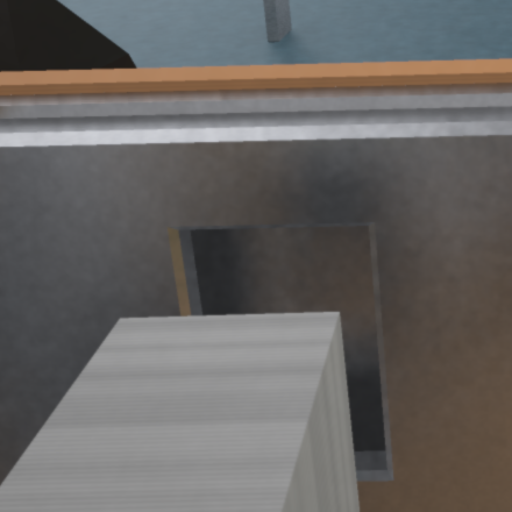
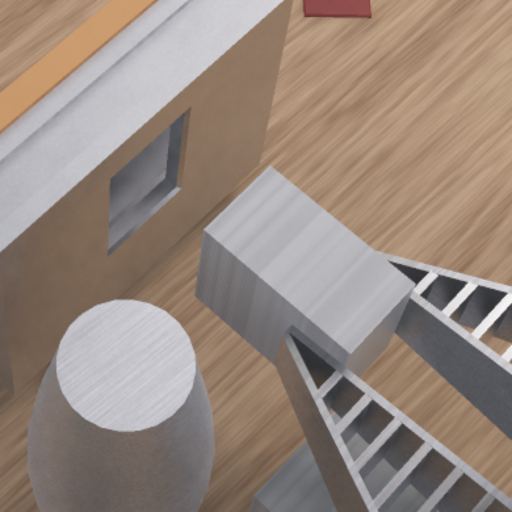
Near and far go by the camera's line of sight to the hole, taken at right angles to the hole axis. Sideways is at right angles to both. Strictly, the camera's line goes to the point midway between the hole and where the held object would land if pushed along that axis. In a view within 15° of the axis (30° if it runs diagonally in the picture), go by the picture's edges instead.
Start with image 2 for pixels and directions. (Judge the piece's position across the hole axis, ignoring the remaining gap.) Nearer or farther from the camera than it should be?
nearer

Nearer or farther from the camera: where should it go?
farther

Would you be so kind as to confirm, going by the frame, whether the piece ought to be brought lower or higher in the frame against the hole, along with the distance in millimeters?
Lower, 4.1 mm
